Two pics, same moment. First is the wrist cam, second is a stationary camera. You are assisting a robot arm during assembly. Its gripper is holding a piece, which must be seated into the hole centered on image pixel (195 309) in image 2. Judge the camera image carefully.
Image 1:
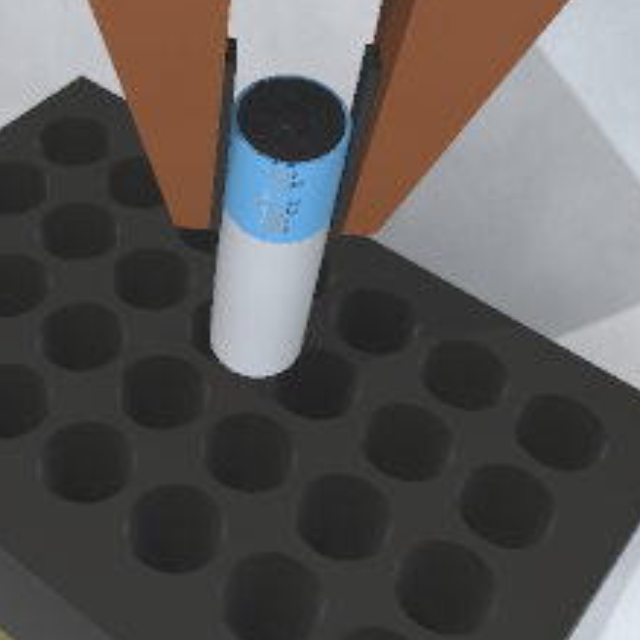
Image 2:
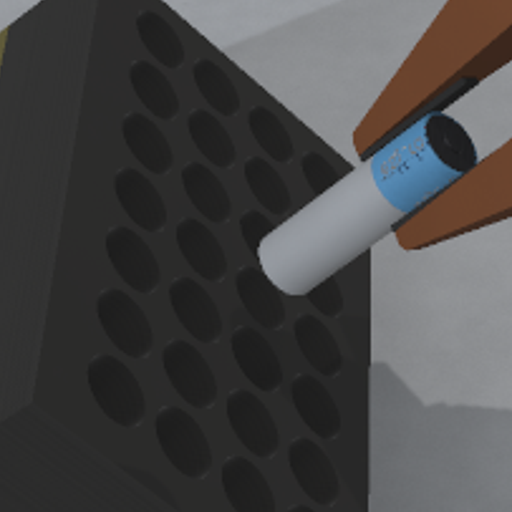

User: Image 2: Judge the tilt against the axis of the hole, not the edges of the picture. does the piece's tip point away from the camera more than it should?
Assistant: yes

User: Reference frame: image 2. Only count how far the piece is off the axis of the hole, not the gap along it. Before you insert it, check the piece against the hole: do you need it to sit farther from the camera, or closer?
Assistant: Closer

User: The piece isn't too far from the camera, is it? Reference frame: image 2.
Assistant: Yes, it is.

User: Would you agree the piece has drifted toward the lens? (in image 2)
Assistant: No
